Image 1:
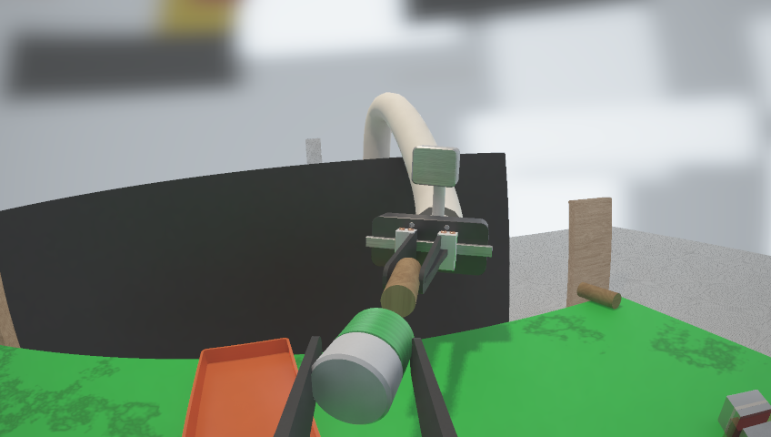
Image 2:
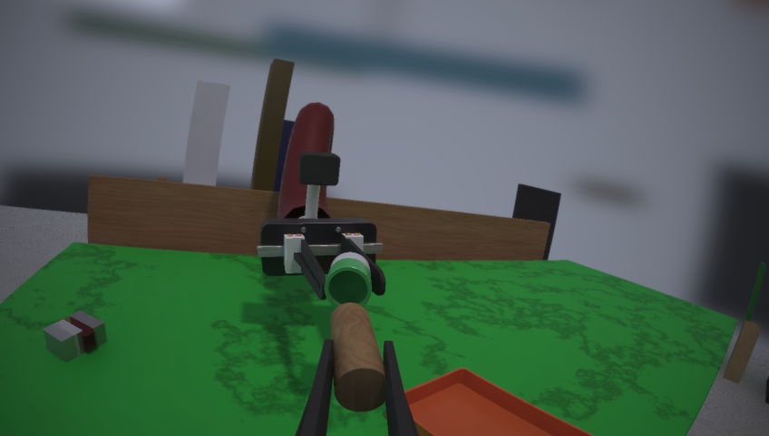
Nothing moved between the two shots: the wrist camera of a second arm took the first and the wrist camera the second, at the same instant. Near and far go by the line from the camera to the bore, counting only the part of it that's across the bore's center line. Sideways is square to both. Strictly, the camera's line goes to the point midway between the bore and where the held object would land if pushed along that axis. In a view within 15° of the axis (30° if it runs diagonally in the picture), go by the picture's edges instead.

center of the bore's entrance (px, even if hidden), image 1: (380, 339)
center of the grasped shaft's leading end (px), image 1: (398, 301)
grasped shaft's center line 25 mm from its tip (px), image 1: (403, 286)
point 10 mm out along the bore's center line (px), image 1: (386, 329)
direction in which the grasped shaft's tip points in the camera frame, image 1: [-0.16, 0.14, -0.98]
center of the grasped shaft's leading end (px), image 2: (350, 320)
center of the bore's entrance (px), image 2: (347, 289)
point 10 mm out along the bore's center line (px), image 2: (347, 294)
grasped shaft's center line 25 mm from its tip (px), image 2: (354, 343)
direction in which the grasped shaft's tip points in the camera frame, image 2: [-0.16, -0.14, 0.98]
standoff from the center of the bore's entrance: 46 mm
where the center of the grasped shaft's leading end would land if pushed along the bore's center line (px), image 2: (352, 290)
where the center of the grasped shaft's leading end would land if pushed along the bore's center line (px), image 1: (374, 339)
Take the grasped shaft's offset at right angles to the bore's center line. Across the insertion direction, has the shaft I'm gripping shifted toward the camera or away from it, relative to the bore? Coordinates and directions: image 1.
It has shifted away from the camera.
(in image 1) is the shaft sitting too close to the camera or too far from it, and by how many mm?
too far from the camera, 2 mm
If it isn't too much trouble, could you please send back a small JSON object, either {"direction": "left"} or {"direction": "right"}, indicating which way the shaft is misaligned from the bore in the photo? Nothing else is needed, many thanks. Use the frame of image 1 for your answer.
{"direction": "left"}
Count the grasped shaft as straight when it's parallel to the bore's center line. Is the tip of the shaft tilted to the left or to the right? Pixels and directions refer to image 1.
The tip is tilted to the right.
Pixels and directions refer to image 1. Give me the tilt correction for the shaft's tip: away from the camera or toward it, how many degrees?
Away from the camera, 3°
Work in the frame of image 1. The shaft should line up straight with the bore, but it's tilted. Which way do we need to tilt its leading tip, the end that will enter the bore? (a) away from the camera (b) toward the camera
a
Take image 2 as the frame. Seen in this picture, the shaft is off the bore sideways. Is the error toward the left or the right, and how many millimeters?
Toward the right, 3 mm
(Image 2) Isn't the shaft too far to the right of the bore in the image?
Yes
